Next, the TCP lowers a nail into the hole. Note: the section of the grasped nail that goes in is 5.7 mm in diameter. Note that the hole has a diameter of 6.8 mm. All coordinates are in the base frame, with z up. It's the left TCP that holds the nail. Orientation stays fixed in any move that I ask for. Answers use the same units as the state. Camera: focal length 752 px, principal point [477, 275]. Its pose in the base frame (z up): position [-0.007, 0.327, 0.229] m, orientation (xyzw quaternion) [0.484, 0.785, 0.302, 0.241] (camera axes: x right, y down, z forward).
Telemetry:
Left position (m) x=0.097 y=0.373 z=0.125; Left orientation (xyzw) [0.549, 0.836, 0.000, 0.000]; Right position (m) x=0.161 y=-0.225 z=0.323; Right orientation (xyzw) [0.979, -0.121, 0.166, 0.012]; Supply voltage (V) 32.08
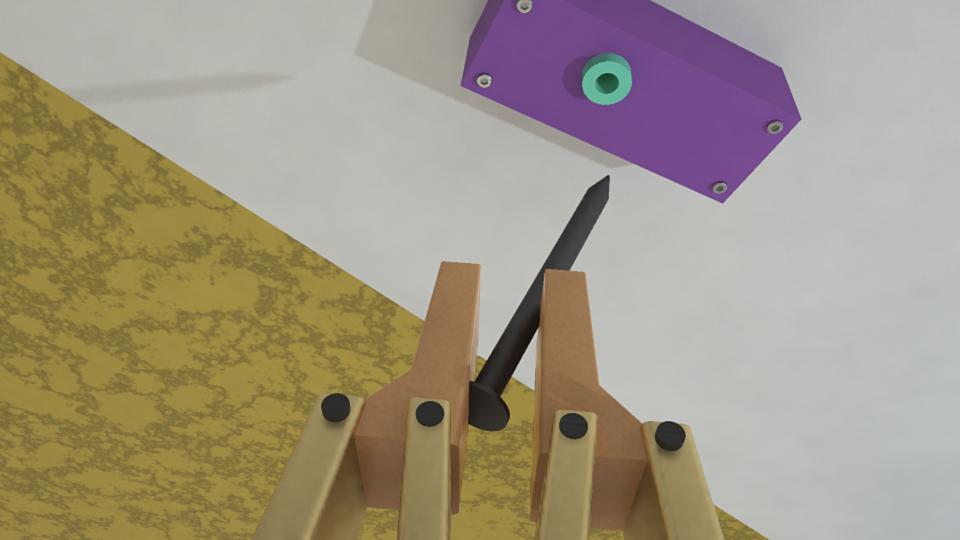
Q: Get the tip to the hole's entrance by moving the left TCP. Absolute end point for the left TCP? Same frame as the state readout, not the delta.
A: x=0.095 y=0.373 z=0.083
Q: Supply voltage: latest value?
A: 32.08 V
